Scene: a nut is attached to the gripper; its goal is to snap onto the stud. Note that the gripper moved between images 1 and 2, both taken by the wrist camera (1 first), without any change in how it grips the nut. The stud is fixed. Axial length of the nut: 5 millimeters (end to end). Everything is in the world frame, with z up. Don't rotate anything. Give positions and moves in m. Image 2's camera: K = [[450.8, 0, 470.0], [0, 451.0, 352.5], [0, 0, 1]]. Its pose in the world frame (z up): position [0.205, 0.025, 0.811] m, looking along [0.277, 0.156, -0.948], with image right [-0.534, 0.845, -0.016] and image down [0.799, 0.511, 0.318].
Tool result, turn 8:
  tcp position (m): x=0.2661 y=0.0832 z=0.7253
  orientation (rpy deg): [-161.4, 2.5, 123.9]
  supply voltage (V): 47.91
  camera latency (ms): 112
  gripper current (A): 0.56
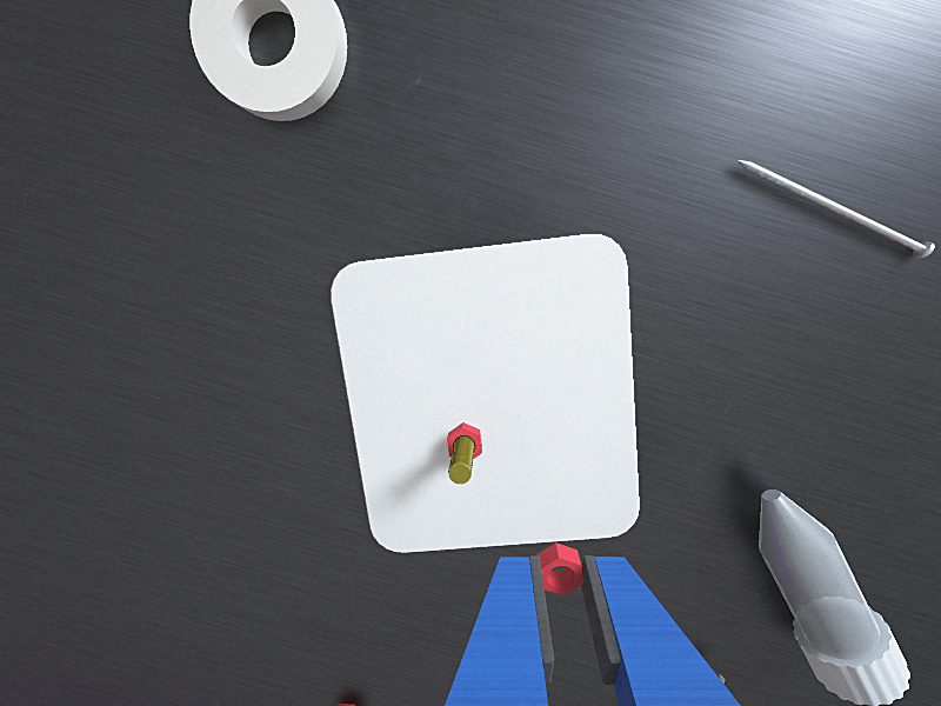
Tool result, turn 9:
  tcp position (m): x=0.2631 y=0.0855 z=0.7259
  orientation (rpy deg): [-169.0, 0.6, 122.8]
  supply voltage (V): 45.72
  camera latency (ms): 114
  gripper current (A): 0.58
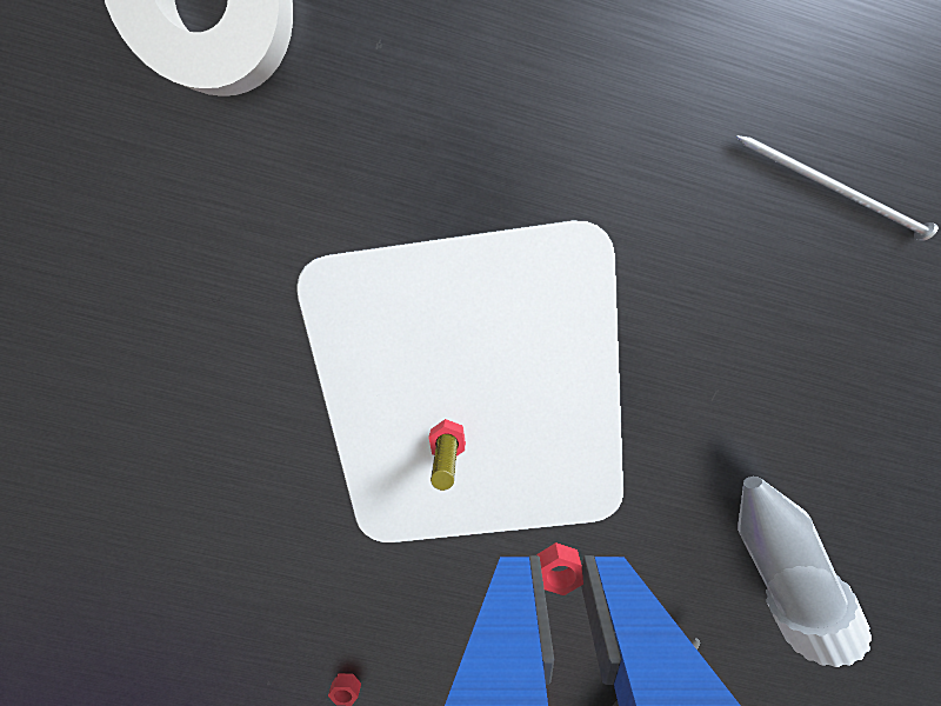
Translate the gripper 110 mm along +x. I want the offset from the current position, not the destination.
x=0.1100 y=0.0000 z=0.0000
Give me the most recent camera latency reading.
114 ms
